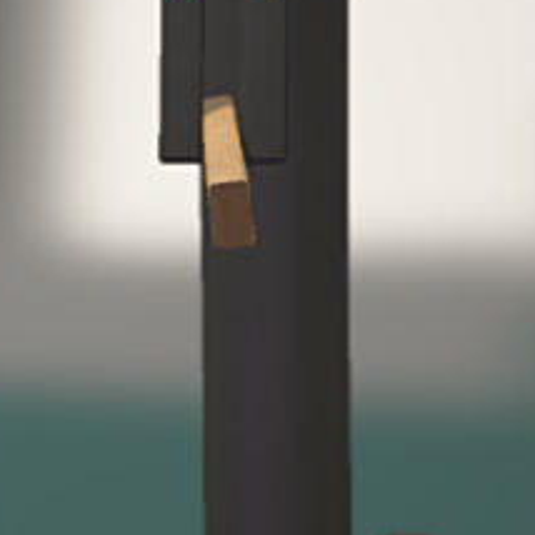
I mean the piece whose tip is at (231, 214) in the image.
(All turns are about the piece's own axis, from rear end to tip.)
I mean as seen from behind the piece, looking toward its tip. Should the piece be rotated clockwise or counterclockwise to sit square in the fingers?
counterclockwise
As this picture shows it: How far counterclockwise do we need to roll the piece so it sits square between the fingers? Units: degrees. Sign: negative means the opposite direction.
-8
